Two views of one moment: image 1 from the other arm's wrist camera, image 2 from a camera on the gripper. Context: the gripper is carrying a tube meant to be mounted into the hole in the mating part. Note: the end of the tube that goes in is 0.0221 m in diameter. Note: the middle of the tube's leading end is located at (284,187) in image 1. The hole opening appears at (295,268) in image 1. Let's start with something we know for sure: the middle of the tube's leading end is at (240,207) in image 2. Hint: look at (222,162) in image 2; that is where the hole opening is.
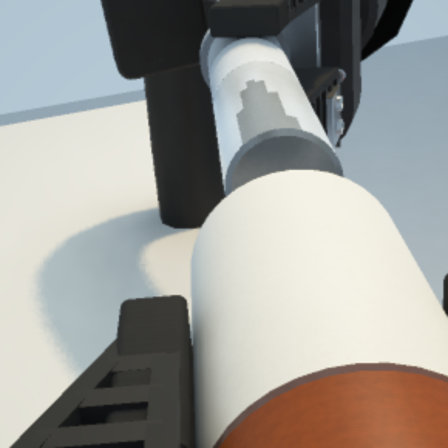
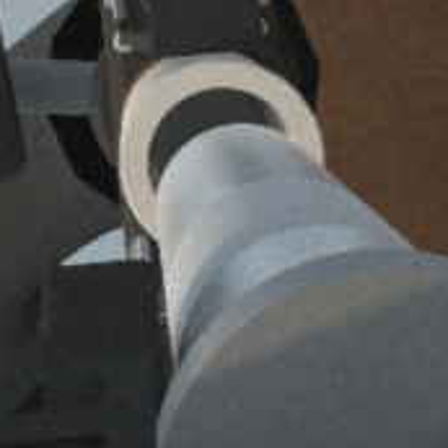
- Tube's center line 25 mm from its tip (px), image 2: (257,239)

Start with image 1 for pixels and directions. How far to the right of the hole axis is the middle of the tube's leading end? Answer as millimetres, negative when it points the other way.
+2.0

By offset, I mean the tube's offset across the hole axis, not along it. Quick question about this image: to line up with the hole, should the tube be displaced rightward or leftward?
It should be displaced leftward.
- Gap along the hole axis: 33.5 mm

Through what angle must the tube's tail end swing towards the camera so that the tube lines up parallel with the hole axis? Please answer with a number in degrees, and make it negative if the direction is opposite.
+0.1
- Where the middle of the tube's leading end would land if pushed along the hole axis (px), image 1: (309,267)
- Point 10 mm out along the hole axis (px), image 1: (288,240)
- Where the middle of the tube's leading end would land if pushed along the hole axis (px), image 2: (224,175)
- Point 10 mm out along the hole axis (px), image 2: (226,170)
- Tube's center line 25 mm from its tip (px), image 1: (271,145)
